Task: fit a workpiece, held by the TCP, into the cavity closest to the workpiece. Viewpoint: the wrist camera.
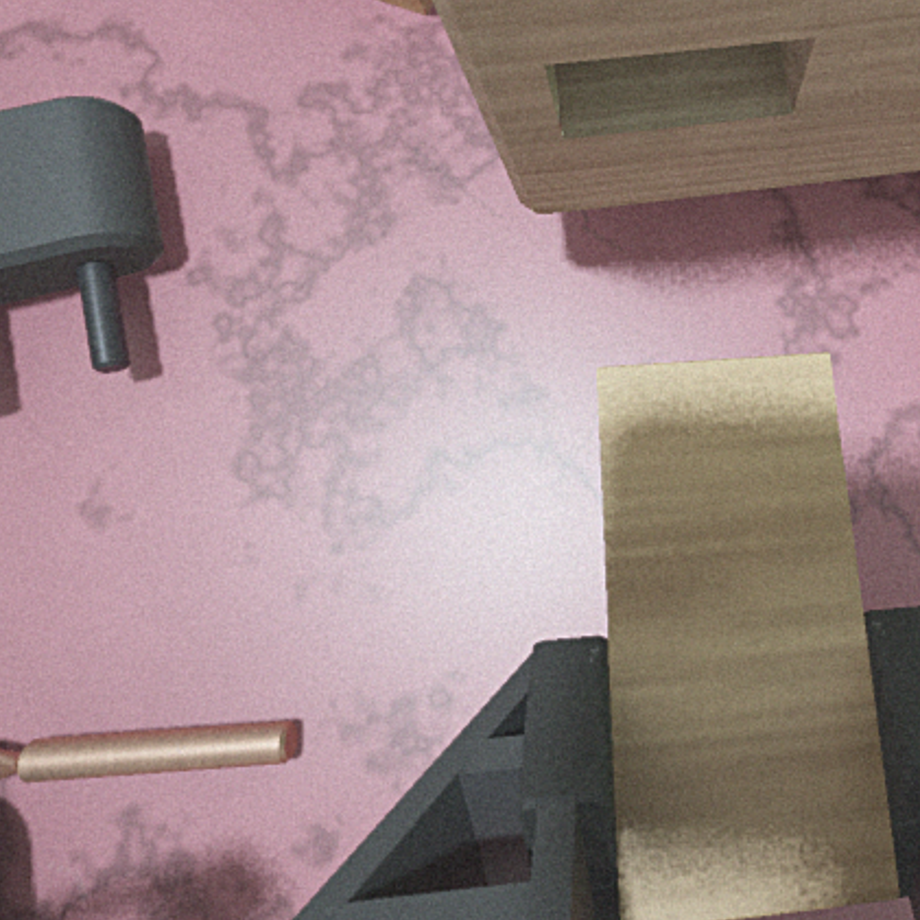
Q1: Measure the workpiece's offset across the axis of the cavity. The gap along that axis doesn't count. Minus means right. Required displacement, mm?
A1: -1.3 mm
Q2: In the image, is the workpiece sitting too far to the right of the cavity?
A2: No
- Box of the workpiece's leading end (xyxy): [596, 351, 829, 400]
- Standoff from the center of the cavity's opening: 26.6 mm
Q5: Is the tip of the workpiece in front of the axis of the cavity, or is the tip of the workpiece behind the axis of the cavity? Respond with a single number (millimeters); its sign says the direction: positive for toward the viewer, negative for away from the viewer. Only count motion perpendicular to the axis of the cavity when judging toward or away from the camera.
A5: -11.9
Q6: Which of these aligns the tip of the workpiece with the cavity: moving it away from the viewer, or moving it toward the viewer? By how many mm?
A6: 11.9 mm toward
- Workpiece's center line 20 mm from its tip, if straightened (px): [739, 569]
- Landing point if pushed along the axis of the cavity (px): [676, 145]
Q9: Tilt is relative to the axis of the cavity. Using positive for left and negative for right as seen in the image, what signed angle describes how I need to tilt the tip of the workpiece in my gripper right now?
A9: 4°
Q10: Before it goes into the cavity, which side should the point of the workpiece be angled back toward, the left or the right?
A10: It should be angled back toward the left.
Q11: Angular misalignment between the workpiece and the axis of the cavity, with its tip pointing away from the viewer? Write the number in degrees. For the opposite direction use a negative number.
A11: 6
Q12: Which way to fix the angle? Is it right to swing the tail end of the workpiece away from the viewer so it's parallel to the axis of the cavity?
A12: Yes
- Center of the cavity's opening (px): [680, 92]
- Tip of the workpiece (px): [710, 377]
